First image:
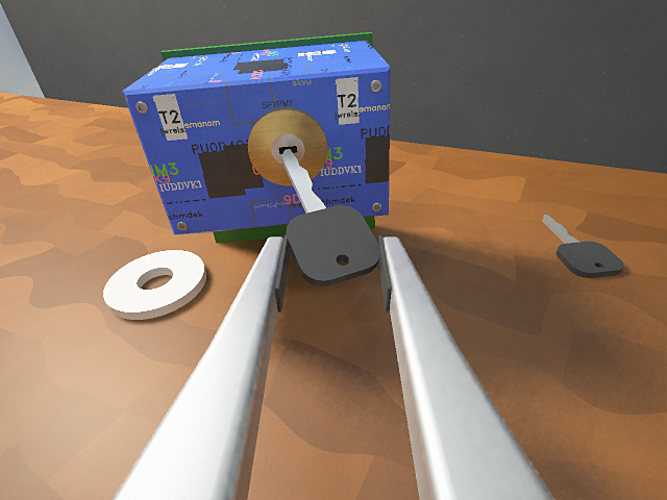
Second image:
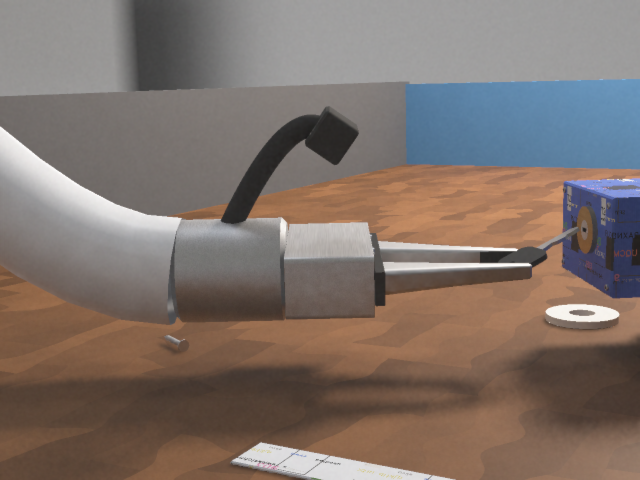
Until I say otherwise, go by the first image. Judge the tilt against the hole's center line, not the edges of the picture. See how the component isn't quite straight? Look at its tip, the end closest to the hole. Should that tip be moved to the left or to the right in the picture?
Right

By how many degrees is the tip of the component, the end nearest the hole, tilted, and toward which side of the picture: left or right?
21° to the left

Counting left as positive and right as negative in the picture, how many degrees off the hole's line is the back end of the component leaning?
-21°

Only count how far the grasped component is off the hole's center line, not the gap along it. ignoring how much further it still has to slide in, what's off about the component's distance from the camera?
it's too close

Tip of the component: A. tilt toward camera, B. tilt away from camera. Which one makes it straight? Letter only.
B

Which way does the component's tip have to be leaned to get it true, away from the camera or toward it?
Away

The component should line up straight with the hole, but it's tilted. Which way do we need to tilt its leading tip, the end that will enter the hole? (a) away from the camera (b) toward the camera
a
